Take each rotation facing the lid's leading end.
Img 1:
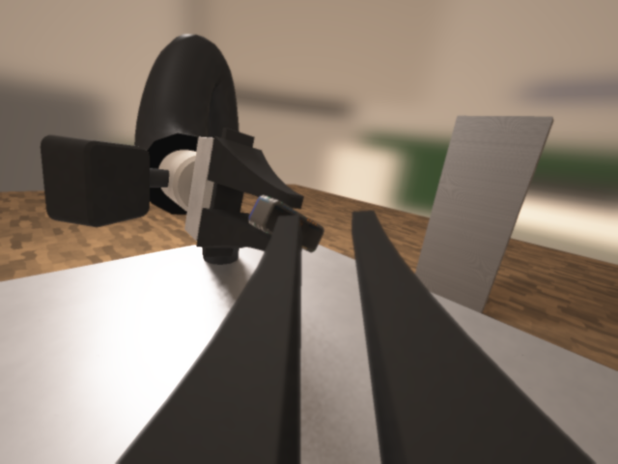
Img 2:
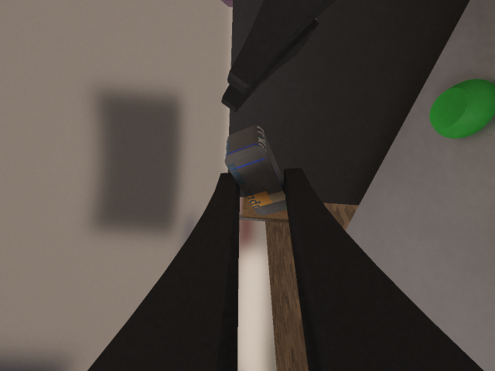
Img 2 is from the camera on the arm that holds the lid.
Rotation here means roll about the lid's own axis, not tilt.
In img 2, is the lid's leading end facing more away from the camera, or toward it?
Away
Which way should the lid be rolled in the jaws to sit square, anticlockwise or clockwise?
Anticlockwise
